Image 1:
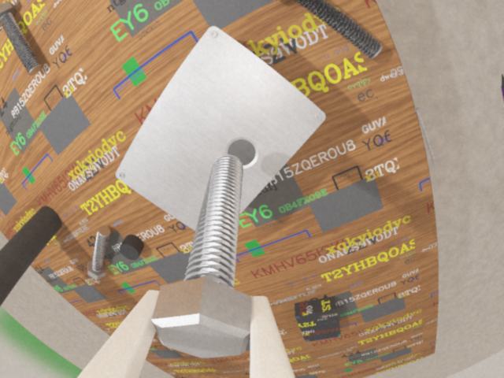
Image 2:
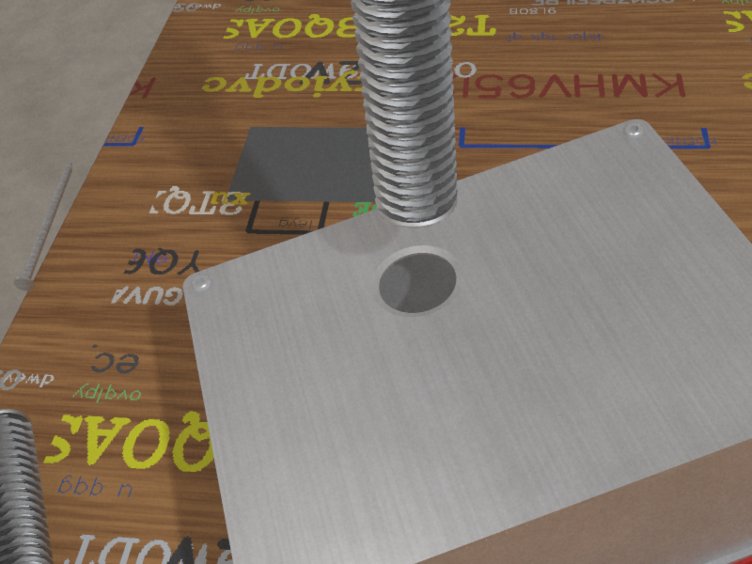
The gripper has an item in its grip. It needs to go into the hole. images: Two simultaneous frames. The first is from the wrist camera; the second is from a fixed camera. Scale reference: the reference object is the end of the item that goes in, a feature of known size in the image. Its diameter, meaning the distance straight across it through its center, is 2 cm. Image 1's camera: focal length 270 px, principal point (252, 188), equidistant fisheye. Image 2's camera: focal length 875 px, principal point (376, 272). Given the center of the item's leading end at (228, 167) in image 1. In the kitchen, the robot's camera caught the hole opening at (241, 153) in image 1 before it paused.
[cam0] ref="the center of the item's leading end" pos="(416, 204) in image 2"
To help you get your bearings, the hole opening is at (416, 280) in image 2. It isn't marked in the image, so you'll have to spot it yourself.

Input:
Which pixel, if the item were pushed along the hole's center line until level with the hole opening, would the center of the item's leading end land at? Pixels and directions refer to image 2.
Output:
(436, 293)

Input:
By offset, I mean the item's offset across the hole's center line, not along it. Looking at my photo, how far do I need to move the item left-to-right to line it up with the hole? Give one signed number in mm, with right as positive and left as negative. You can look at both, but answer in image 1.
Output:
+8 mm

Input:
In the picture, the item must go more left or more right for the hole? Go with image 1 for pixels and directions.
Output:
More right

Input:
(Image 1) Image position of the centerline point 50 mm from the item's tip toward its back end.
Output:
(219, 219)

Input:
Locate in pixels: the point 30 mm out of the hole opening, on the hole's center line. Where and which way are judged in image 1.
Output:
(239, 167)

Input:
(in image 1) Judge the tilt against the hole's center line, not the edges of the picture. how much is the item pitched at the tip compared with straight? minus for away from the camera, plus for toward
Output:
+9°

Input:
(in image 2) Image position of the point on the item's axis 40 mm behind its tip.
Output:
(404, 51)

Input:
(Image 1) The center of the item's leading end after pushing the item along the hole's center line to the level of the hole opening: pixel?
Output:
(231, 151)

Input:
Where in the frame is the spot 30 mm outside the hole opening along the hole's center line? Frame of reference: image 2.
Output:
(397, 201)
